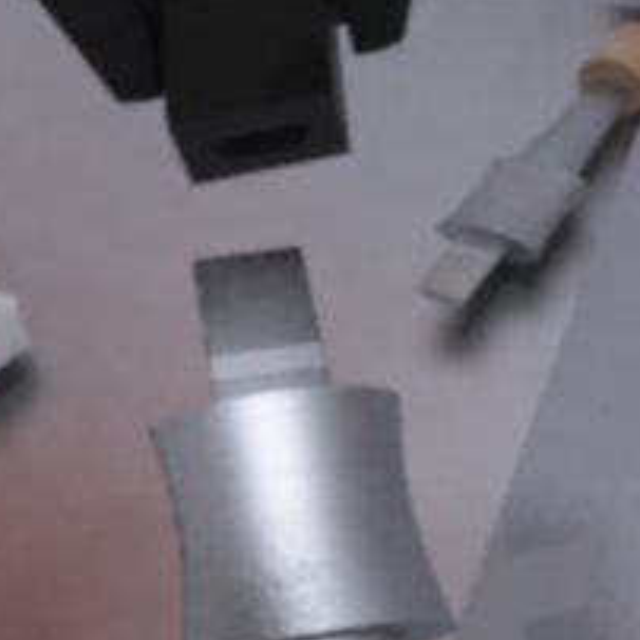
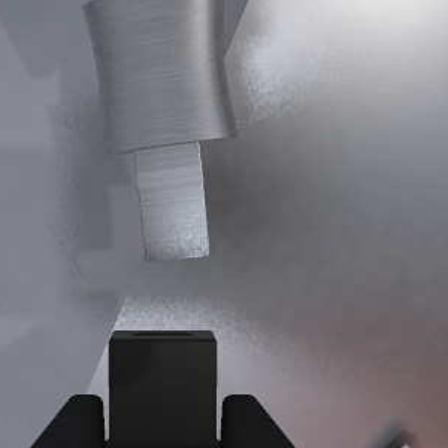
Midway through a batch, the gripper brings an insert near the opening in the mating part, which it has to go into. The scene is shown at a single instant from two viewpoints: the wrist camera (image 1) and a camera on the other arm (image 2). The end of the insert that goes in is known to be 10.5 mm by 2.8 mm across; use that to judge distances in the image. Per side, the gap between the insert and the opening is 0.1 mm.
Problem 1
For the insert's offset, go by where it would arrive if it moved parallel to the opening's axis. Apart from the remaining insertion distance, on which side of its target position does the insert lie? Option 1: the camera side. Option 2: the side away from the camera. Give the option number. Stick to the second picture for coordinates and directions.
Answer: 2

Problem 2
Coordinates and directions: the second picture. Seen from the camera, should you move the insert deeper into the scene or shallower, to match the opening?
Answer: Shallower

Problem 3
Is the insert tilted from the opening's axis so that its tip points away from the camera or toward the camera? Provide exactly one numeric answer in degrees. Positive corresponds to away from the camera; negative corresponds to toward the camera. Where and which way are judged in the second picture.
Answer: 0.6

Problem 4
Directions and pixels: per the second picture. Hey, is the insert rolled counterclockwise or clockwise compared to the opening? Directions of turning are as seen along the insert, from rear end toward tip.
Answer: Clockwise

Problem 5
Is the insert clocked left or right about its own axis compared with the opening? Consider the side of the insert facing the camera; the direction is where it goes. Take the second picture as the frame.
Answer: Left

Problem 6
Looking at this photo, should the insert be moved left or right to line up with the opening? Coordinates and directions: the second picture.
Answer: It should be moved left.

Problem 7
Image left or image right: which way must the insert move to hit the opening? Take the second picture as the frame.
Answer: Image left

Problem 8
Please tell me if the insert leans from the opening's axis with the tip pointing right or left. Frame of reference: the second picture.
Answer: Right
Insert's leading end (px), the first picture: (246, 262)
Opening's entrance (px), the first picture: (260, 142)
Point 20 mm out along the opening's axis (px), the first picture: (272, 312)
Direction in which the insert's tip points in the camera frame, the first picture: [-0.18, -0.85, 0.50]
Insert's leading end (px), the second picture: (179, 258)
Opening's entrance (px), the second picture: (162, 334)
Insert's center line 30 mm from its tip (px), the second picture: (159, 63)
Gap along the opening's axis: 12 mm
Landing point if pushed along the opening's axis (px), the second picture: (179, 331)
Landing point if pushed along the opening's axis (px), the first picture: (241, 166)

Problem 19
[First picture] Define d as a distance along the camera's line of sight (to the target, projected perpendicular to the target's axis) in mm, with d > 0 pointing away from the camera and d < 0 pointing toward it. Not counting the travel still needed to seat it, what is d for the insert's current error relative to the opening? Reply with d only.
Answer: 3

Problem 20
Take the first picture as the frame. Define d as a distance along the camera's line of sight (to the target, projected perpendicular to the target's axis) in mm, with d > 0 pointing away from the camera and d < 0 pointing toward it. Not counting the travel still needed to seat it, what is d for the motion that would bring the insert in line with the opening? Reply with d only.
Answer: -3
